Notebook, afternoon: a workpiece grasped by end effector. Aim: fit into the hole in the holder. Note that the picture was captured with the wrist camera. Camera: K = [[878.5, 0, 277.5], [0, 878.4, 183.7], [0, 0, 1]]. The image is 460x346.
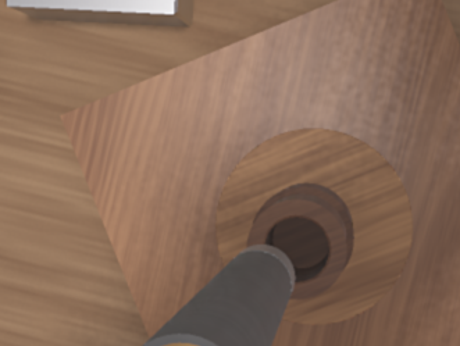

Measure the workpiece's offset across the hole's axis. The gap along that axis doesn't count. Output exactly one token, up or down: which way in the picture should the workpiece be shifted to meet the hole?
up
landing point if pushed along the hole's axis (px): [271, 263]
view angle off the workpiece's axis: 10 degrees
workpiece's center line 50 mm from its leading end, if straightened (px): [233, 319]
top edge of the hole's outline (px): [296, 217]
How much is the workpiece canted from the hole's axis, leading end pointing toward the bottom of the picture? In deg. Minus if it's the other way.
0
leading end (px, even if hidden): [262, 277]
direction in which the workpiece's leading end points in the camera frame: [0.08, -0.04, 1.00]
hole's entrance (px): [296, 249]
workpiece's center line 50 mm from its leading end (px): [233, 319]
